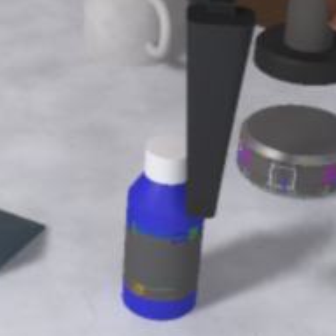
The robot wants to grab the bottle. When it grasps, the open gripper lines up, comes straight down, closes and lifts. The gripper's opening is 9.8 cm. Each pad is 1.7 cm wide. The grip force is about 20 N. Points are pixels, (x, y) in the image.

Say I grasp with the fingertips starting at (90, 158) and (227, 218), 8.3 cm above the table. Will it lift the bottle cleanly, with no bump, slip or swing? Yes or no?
Yes
